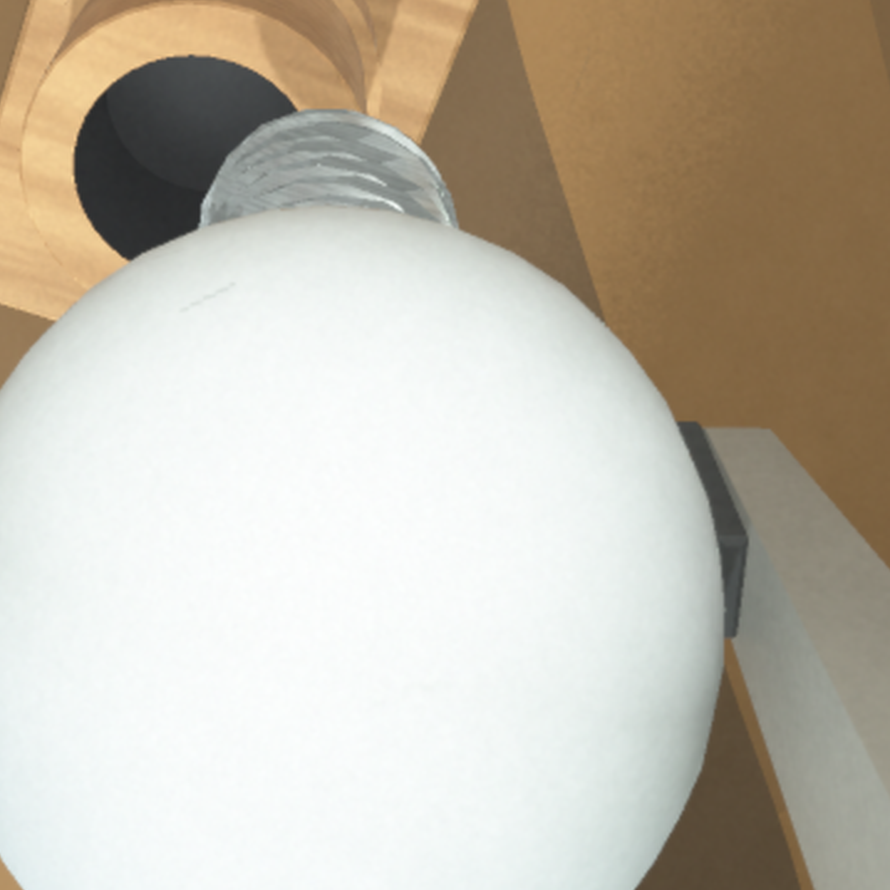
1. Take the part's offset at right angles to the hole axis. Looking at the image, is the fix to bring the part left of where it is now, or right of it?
The fix is to bring it left.
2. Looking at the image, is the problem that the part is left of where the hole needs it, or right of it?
It's right of it.
